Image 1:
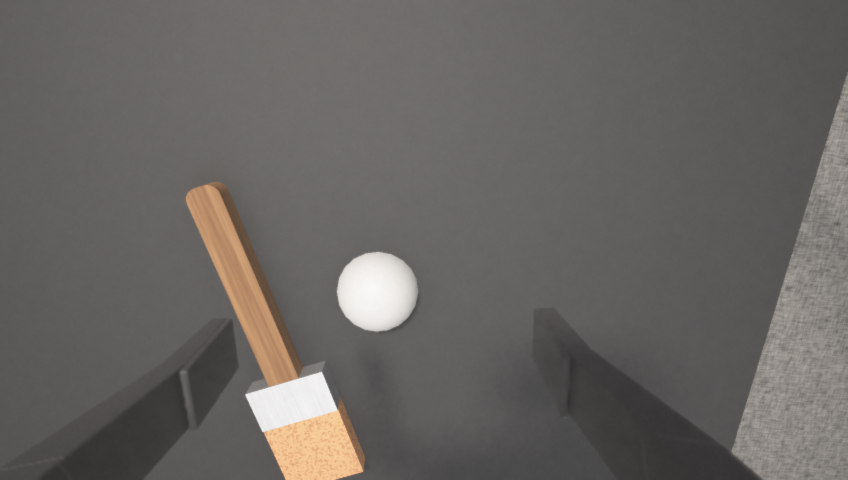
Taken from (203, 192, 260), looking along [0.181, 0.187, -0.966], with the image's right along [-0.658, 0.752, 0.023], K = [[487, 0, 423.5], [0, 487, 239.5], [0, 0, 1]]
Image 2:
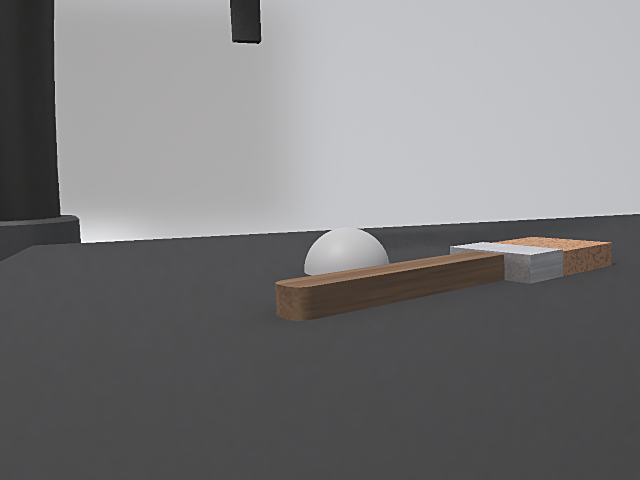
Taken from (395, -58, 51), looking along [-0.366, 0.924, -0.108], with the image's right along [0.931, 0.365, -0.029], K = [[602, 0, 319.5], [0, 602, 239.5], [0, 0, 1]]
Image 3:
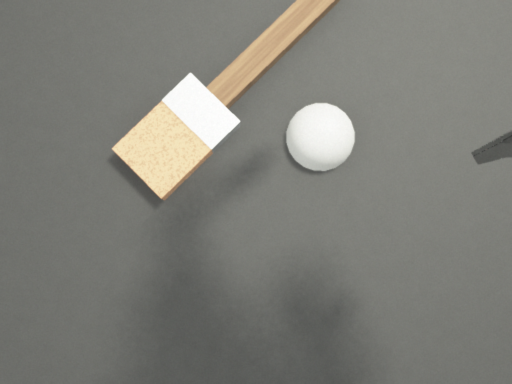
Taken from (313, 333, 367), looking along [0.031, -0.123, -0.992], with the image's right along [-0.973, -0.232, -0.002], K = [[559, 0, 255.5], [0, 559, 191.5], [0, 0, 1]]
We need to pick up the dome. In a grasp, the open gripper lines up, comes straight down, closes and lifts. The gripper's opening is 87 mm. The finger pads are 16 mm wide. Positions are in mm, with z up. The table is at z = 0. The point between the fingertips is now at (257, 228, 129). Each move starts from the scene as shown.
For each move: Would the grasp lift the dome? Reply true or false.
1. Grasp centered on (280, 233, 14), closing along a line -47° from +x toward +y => false
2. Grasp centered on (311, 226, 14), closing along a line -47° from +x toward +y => false
